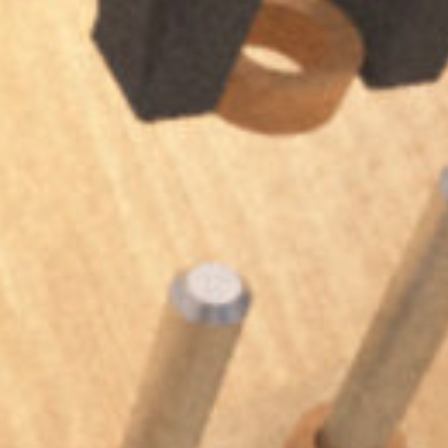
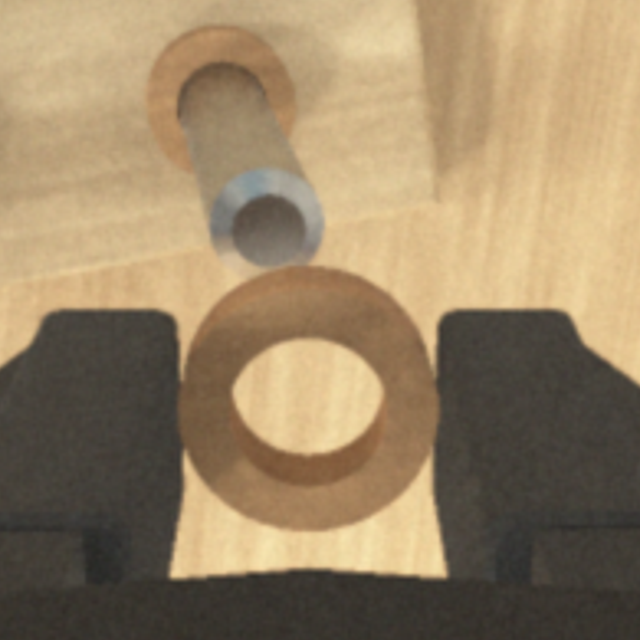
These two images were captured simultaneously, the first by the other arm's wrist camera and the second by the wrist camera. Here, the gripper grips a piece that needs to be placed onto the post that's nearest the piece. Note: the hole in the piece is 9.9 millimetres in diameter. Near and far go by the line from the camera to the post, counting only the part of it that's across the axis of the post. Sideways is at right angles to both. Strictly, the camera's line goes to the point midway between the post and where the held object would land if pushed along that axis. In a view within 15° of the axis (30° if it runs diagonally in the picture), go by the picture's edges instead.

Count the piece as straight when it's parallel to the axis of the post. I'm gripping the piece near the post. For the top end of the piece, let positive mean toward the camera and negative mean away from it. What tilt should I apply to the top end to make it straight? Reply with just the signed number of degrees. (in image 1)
4
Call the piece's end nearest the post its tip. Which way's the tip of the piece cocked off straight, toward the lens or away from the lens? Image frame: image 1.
Toward
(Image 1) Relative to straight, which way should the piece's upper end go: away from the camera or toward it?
Its upper end should go toward the camera.
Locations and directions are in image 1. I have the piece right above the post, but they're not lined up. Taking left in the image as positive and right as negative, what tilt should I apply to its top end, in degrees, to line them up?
5°
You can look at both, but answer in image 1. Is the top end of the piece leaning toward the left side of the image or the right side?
Right side
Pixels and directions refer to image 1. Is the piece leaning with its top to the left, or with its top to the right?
Top to the right
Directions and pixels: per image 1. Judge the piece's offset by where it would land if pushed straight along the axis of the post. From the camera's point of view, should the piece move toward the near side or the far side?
Toward the near side.
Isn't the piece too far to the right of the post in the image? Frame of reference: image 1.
No
